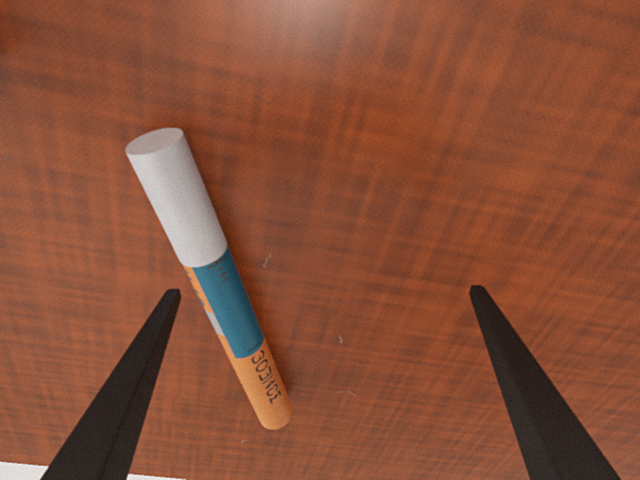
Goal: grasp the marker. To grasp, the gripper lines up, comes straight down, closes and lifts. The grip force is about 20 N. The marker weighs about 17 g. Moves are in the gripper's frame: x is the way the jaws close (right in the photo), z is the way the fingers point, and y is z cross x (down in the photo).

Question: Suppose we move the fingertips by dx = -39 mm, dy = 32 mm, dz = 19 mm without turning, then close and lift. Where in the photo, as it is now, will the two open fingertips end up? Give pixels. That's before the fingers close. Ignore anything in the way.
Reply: (107, 318) and (337, 315)

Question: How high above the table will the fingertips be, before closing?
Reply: 8 mm

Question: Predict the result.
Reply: It's held firmly, and lifts cleanly.
